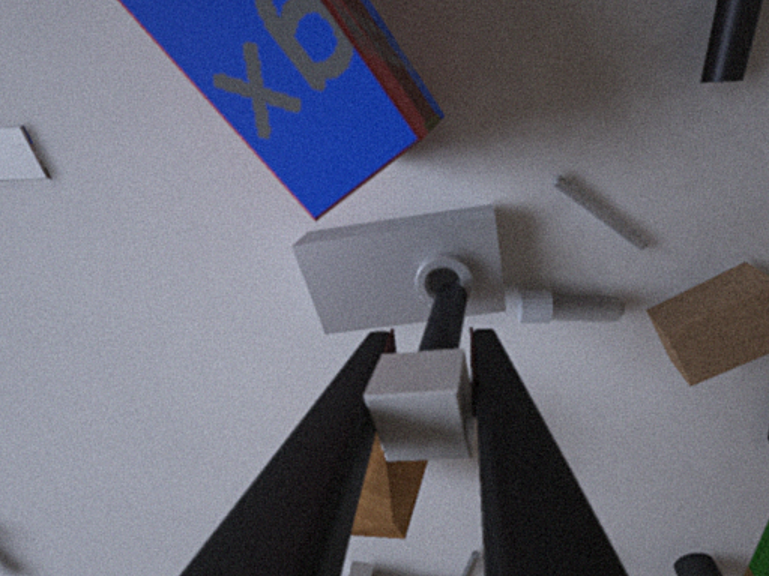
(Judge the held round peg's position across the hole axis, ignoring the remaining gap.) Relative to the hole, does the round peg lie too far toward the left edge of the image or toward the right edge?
It lies too far toward the right edge.
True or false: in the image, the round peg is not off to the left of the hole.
True
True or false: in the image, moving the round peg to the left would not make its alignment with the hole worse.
True
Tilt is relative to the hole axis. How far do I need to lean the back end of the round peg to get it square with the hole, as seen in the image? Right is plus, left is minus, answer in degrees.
4.5°
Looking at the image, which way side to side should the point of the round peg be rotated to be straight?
Left
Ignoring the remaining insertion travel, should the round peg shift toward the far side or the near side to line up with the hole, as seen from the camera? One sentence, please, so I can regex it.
It should shift toward the near side.
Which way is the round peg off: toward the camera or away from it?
Away from the camera, 3.0 mm.
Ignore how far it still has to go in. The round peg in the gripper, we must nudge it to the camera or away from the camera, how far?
To the camera, 3.0 mm.
